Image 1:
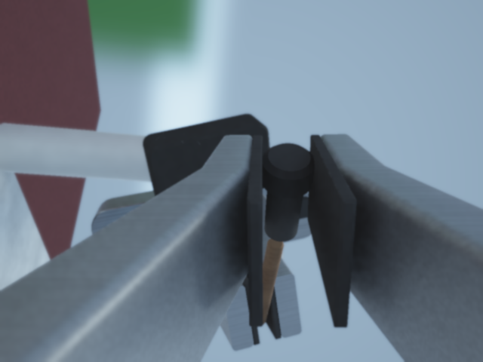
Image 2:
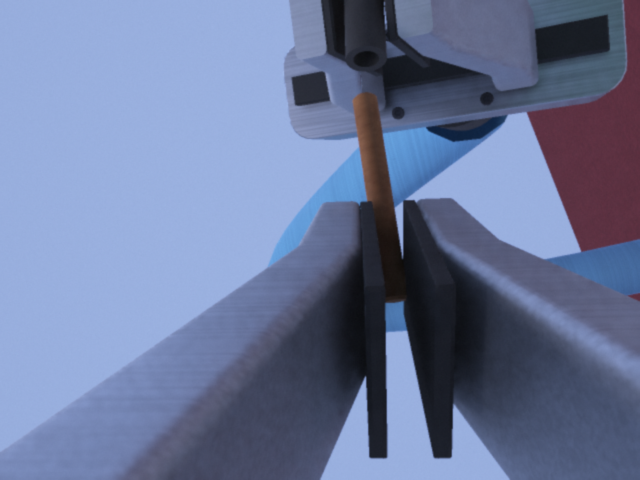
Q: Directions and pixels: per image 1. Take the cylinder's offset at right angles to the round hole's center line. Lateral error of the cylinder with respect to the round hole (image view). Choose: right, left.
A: Left
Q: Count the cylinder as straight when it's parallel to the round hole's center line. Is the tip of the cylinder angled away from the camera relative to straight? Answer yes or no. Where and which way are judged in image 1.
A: yes
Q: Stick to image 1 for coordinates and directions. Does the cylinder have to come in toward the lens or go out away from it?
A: in
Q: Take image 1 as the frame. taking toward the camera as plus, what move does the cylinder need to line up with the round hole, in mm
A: +3.7 mm
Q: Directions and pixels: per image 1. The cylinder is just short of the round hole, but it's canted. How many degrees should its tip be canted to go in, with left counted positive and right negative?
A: +4.2°
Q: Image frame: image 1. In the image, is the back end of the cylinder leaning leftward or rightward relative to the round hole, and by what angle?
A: Leftward, 4.2°
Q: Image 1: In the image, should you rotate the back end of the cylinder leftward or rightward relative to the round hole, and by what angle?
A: Rightward, 4.2°
